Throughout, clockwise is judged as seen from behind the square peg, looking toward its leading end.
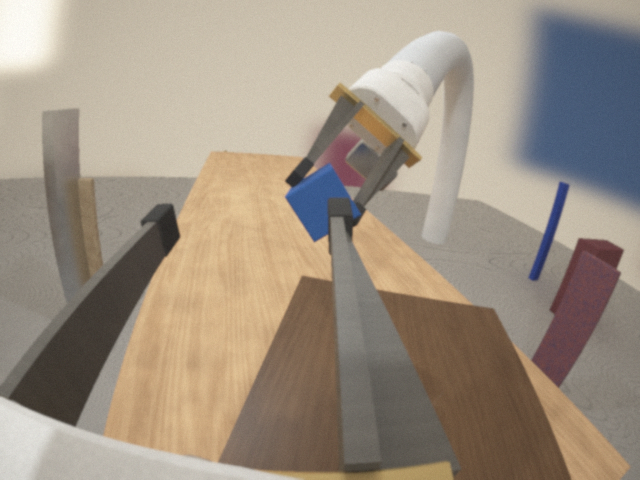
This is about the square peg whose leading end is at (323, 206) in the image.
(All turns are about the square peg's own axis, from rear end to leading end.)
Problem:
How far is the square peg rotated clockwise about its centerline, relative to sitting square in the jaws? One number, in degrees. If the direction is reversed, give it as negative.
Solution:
-18
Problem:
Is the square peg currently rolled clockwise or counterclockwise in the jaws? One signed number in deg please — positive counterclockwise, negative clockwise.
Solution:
18
